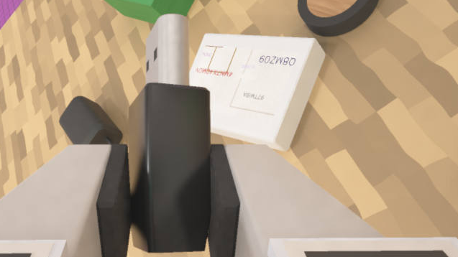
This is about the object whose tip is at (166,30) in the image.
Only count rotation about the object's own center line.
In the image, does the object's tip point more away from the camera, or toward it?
away
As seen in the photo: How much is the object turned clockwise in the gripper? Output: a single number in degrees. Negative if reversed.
+16
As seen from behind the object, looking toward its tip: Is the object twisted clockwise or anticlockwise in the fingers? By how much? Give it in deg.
clockwise, 16°
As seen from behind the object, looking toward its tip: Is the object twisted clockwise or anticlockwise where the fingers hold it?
clockwise
